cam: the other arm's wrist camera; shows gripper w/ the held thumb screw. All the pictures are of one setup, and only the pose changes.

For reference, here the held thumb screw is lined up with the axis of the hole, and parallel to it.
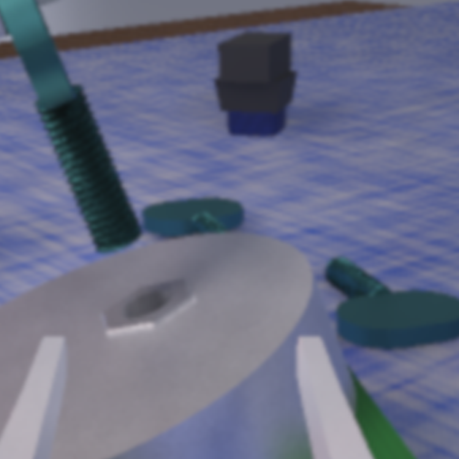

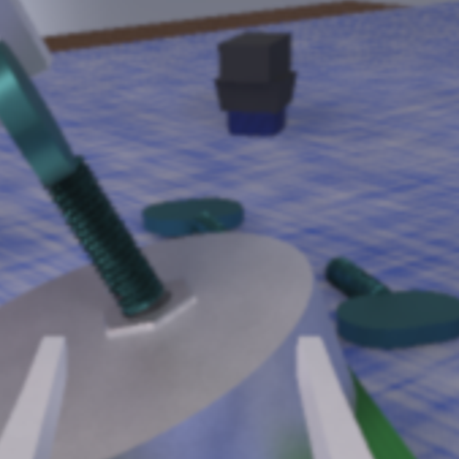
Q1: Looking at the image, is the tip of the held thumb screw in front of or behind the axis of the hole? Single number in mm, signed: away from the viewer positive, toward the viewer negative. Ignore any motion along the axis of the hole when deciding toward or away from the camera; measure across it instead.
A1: 0.1
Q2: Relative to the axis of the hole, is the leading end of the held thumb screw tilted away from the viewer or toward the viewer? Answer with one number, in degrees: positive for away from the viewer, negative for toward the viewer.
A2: -2
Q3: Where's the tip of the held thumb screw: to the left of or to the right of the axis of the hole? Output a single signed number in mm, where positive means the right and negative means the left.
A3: -0.1
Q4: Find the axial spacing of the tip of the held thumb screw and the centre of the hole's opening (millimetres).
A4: 0.7 mm

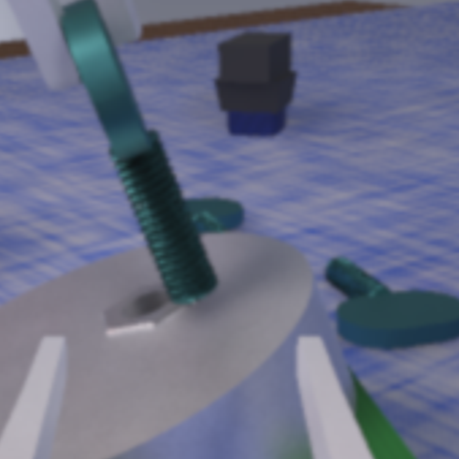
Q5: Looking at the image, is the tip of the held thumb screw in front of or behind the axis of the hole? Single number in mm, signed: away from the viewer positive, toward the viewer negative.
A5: -9.4
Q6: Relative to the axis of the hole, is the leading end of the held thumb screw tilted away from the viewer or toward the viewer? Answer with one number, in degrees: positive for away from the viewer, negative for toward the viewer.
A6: 0
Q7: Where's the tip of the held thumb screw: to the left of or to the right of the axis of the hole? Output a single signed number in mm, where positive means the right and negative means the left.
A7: 7.5
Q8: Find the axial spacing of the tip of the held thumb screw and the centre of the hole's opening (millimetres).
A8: 2.6 mm

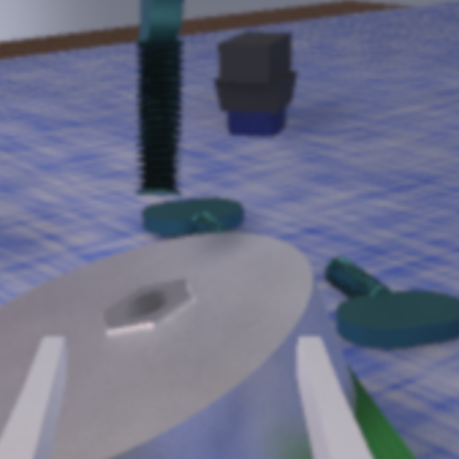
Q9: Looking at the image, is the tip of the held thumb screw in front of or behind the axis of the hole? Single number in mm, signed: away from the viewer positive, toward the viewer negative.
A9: 9.4
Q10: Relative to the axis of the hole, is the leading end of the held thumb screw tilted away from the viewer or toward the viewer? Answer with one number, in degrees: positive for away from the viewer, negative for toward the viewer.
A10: -17
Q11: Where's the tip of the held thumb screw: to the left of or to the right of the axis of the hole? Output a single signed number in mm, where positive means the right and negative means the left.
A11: 8.3
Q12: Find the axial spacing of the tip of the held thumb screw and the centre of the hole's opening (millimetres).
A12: 12.7 mm

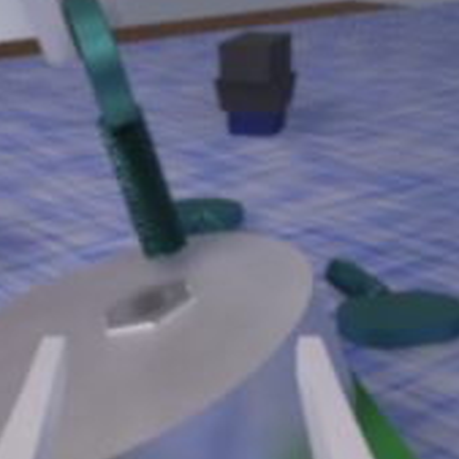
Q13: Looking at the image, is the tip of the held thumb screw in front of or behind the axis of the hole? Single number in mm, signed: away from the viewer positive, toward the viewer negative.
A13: 13.8
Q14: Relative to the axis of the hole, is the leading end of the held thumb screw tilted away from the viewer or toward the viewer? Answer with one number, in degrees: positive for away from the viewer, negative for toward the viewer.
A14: 1
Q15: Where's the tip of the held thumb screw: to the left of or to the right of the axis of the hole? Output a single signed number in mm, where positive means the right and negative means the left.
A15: 6.3
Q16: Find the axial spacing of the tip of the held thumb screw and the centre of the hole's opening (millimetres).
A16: 2.0 mm

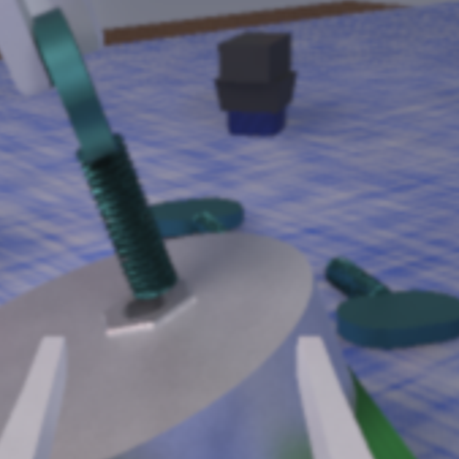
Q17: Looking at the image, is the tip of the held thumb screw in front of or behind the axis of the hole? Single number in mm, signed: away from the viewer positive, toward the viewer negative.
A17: 0.7
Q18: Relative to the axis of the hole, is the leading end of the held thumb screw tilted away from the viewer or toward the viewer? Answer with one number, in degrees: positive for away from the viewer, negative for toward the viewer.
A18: 0
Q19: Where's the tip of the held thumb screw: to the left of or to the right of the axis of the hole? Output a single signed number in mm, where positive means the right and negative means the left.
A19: 2.4
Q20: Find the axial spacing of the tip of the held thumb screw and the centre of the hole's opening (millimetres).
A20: 1.6 mm

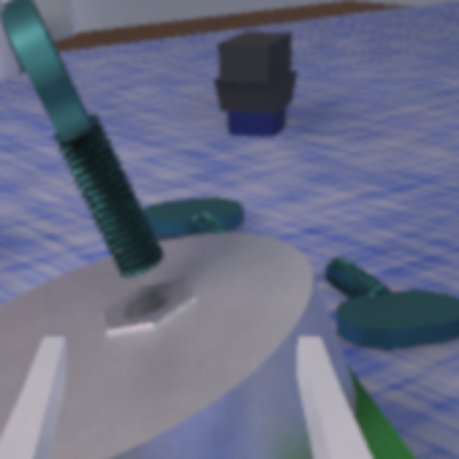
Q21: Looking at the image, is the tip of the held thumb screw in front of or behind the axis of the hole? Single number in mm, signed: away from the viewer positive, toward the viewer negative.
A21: 3.1
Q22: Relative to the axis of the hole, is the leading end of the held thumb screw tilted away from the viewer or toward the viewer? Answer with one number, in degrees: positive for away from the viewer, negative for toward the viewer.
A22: -1
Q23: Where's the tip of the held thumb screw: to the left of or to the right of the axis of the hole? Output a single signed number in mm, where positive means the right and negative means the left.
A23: 1.8
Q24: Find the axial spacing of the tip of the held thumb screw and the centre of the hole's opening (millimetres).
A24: 5.0 mm

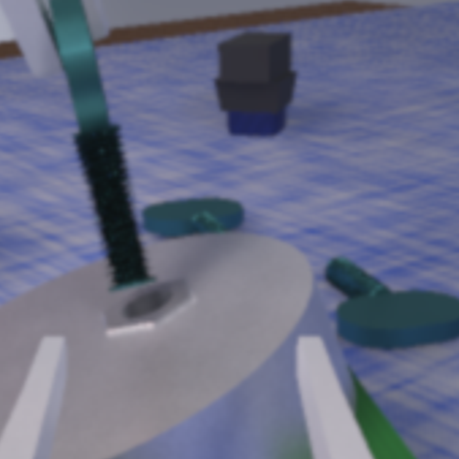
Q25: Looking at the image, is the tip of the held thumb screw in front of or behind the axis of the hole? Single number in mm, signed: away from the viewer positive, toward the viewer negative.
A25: -1.5
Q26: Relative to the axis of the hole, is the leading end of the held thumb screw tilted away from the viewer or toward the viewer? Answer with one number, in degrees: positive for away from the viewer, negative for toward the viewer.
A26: -19
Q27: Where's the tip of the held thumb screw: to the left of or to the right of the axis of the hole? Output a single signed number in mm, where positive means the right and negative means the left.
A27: -0.9
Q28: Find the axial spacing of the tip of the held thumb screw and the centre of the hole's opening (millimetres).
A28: 4.1 mm
